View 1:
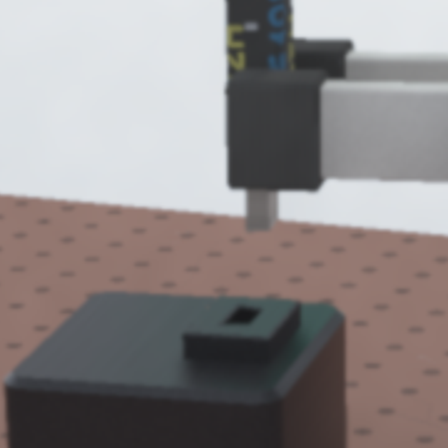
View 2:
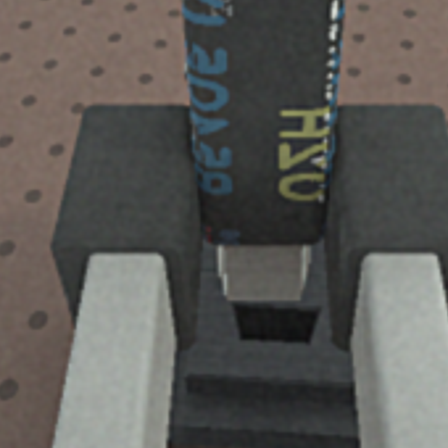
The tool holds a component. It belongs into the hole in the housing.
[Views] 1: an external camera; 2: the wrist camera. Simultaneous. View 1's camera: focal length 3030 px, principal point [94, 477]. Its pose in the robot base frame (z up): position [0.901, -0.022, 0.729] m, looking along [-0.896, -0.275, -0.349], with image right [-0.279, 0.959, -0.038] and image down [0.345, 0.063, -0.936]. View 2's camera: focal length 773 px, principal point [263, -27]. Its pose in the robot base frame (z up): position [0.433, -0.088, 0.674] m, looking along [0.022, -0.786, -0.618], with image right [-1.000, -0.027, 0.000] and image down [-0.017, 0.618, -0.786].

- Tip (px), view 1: [263, 224]
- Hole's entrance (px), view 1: [242, 315]
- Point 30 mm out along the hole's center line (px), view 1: [238, 139]
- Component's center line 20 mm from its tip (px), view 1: [261, 105]
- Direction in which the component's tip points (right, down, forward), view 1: [0.04, 0.94, 0.35]
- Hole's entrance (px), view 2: [275, 323]
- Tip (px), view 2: [263, 285]
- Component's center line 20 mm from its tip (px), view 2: [263, 173]
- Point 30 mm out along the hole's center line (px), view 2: [278, 178]
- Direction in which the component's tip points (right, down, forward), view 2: [0.00, 0.79, 0.62]
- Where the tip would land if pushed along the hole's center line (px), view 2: [263, 355]
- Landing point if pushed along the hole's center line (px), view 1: [265, 319]

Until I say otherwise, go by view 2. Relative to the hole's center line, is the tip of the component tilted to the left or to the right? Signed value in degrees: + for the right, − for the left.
0

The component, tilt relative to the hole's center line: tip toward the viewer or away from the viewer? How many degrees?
0°

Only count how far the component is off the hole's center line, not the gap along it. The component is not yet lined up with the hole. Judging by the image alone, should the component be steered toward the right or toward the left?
Toward the right

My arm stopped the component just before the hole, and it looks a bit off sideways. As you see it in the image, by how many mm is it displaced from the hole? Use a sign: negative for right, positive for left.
+1.5 mm

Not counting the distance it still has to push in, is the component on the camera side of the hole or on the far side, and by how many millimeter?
On the camera side, 4.2 mm.

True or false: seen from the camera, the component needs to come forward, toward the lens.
False
